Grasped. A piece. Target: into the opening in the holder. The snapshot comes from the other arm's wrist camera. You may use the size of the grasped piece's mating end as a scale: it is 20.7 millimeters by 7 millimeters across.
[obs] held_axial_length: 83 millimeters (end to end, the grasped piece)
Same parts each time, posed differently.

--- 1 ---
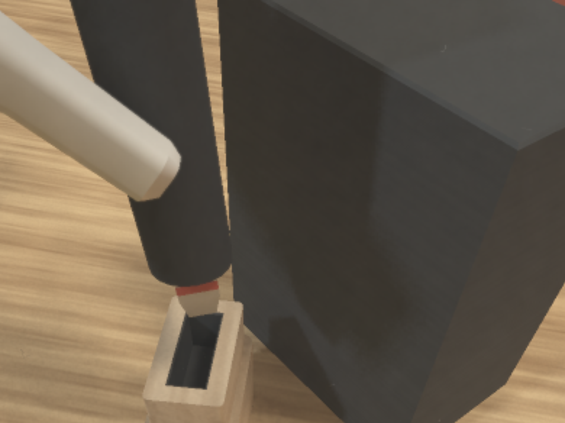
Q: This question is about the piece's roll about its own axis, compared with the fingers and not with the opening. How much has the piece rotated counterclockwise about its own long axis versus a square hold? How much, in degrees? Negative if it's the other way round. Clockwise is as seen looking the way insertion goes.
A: 13

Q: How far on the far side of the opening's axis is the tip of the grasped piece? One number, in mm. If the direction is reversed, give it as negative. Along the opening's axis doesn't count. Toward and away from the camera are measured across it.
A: -1.6

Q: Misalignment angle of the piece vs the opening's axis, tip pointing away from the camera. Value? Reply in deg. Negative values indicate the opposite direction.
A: -4

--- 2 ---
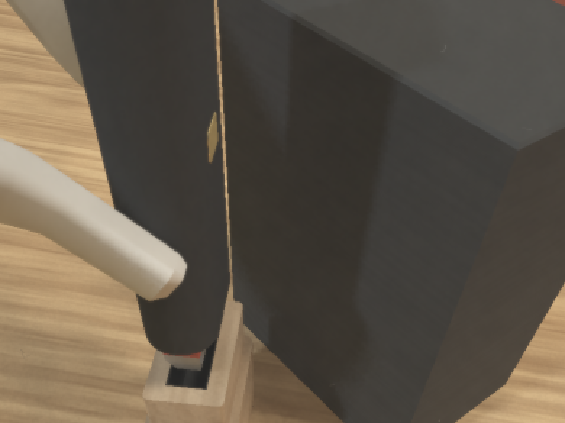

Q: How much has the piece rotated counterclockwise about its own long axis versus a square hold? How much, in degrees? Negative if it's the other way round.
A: 0

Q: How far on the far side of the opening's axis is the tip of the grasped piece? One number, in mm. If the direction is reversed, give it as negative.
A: 0.0

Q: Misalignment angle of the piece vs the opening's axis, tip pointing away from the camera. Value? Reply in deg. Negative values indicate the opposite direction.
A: 0

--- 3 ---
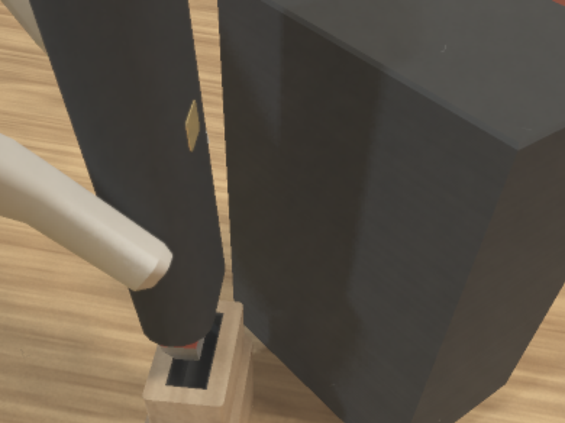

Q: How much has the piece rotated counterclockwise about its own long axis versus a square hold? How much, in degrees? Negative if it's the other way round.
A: 0

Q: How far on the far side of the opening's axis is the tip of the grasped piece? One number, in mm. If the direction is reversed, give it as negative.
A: 2.2

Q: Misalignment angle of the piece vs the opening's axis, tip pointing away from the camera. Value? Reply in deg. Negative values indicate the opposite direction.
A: 1
